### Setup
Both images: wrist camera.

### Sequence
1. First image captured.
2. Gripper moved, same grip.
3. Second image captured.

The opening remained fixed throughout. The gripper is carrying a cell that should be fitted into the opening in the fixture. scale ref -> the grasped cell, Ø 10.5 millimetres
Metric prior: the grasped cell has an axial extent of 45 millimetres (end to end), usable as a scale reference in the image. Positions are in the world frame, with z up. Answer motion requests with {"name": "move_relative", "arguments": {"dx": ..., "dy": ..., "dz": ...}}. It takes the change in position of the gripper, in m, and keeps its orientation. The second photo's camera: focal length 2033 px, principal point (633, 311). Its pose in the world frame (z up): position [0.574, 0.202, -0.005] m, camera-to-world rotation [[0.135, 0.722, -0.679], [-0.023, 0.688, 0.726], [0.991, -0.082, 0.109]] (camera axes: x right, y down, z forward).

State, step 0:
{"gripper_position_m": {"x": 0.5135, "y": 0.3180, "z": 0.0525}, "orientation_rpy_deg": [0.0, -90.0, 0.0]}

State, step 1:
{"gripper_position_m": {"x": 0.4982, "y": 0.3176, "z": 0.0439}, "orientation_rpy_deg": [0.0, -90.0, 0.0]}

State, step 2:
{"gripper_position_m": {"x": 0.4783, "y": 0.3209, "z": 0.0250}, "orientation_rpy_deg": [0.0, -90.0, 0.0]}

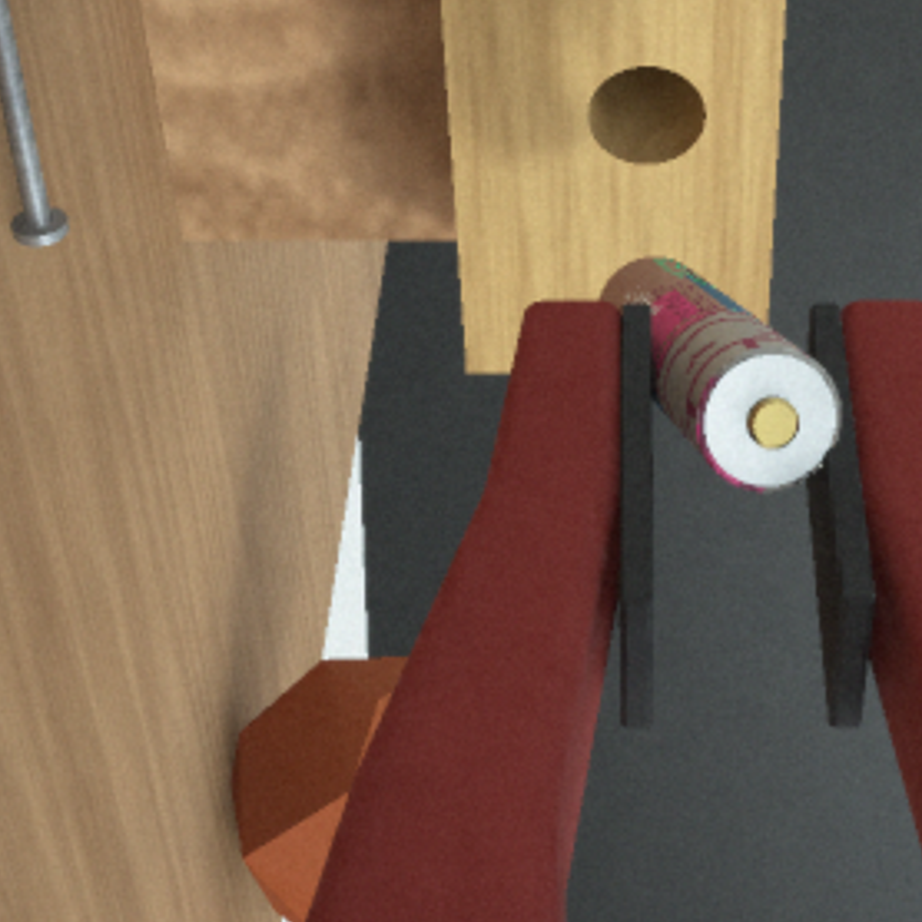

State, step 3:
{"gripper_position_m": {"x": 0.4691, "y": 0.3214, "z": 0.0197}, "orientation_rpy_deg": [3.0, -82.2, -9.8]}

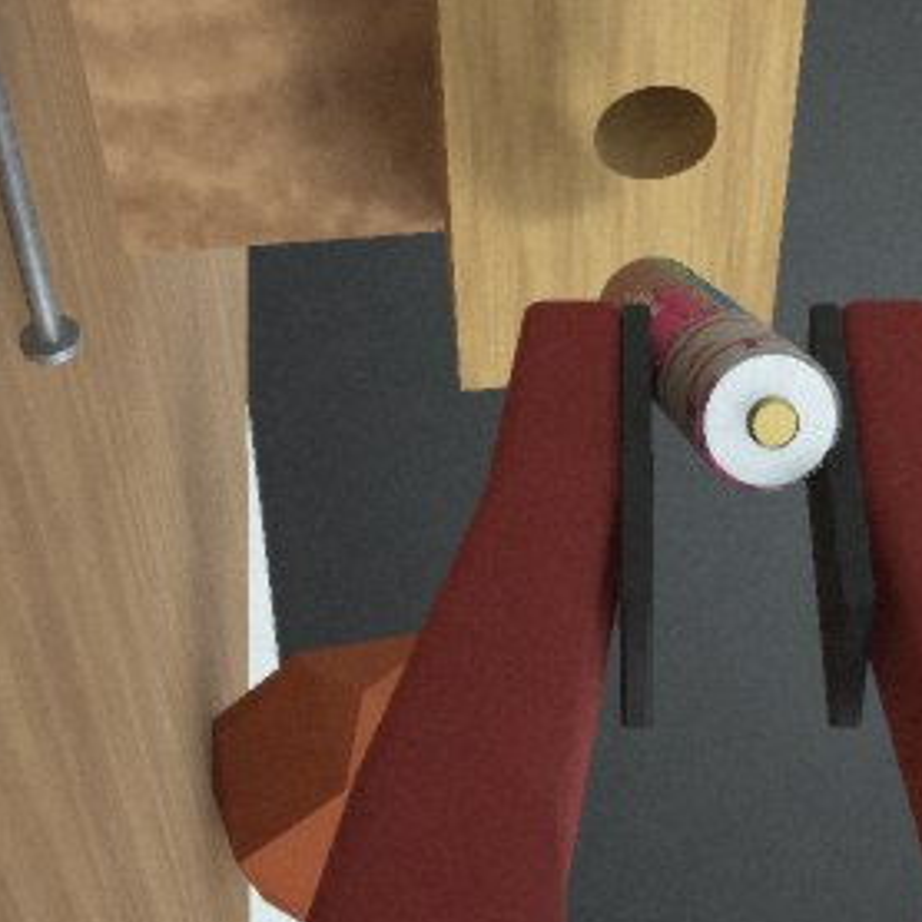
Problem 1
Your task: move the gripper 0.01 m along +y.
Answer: {"name": "move_relative", "arguments": {"dx": 0.0000, "dy": 0.0100, "dz": 0.0000}}
